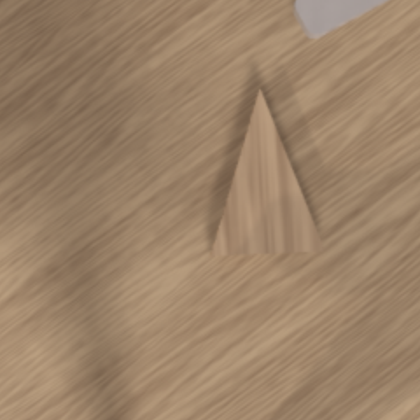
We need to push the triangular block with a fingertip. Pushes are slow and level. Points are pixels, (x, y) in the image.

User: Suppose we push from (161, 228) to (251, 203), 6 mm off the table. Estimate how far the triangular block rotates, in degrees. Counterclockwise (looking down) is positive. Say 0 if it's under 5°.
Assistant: 15
